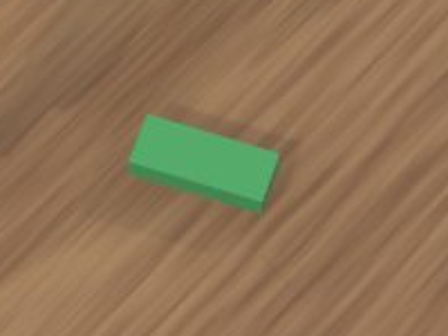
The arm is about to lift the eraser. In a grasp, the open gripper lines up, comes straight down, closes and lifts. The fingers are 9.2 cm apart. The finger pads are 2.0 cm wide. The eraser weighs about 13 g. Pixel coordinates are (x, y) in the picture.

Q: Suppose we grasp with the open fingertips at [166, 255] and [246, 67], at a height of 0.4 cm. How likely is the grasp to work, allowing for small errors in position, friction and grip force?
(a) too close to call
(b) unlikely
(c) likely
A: c
